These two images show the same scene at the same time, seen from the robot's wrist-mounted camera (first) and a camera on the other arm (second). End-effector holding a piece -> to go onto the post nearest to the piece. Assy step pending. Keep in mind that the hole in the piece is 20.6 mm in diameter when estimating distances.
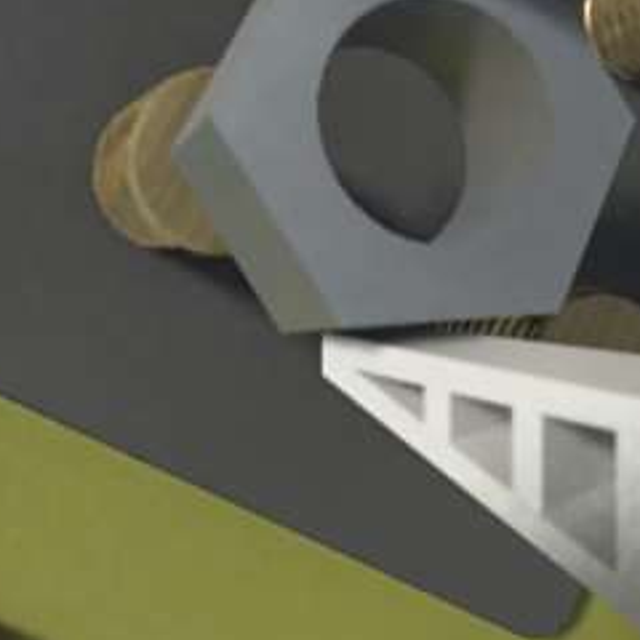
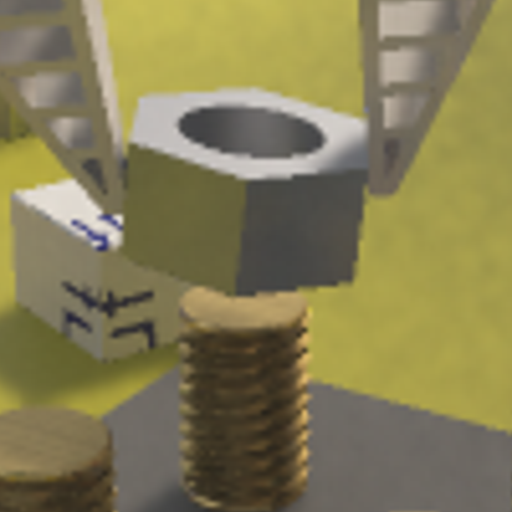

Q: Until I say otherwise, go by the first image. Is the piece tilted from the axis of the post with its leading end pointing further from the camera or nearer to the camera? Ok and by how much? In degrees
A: 1° nearer
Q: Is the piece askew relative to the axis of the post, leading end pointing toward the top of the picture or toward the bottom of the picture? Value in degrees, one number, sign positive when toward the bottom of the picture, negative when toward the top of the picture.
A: 6
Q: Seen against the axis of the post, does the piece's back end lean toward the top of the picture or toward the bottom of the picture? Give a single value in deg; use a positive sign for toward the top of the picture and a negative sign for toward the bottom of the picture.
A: 6
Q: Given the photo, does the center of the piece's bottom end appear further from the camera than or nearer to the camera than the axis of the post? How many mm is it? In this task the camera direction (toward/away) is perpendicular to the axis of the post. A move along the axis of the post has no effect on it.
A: 10.1 mm further
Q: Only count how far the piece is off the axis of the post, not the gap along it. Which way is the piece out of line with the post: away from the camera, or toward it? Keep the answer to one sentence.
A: It is out of line away from the camera.
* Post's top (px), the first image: [226, 159]
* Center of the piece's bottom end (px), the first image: [367, 153]
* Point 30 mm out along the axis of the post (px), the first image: [315, 138]
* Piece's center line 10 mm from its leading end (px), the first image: [407, 133]
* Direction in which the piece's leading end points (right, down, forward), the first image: [-0.39, 0.19, 0.90]
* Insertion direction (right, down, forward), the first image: [-0.39, 0.08, 0.92]
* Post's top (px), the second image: [243, 302]
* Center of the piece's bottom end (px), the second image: [238, 245]
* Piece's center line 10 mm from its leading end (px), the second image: [246, 178]
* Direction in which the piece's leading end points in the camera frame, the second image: [-0.11, 0.90, 0.41]
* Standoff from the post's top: 13.3 mm
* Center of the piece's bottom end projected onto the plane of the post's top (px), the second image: [239, 331]
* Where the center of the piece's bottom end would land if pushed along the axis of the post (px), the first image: [324, 161]
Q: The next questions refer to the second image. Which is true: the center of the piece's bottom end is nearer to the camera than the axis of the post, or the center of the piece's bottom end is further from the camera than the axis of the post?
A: Nearer
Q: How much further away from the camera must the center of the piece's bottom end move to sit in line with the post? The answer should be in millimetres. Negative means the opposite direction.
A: 10.3
